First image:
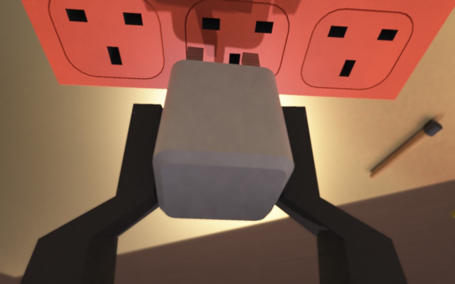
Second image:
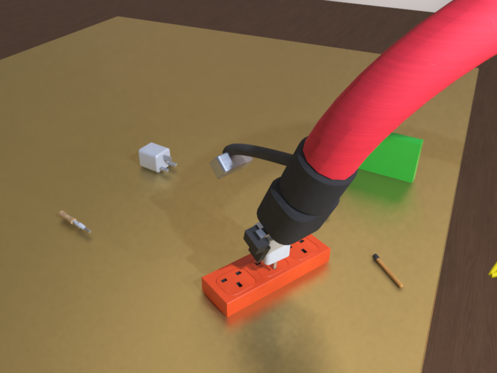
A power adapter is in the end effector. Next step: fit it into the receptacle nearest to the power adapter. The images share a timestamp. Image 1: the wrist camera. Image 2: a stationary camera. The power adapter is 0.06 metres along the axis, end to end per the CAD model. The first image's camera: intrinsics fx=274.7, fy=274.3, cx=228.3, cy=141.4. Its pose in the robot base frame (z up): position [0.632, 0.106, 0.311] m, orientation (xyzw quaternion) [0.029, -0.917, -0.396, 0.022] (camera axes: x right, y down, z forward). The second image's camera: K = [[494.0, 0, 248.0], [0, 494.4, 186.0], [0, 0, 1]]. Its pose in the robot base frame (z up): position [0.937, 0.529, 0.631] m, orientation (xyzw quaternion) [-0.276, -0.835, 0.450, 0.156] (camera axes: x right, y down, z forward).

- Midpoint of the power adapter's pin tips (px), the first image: (220, 73)
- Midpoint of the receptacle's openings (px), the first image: (235, 47)
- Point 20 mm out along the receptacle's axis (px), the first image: (237, 72)
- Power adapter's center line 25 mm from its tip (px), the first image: (220, 113)
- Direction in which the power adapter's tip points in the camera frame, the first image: [-0.02, -0.76, 0.65]
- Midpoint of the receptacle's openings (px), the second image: (269, 263)
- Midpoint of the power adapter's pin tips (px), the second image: (269, 263)
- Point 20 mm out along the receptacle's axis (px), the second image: (269, 251)
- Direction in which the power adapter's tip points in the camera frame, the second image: [-0.04, 0.82, 0.57]
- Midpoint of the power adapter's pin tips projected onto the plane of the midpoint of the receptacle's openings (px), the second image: (269, 268)
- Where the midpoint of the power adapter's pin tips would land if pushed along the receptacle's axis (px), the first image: (220, 61)
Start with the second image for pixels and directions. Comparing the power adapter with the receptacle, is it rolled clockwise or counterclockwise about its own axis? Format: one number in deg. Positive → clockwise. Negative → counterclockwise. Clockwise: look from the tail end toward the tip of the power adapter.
+3
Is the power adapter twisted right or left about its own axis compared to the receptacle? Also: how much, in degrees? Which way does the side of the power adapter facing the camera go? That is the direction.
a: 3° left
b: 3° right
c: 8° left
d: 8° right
a
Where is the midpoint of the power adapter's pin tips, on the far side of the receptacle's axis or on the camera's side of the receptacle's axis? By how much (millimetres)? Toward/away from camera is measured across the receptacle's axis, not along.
9.7 mm to the camera's side
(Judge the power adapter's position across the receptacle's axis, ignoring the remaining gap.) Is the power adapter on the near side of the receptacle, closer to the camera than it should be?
Yes
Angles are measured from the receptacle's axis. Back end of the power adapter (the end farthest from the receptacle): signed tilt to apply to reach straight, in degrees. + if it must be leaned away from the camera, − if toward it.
2°
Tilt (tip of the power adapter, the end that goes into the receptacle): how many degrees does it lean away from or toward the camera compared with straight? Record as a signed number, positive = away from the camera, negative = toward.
2°
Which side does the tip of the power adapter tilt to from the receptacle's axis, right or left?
Left
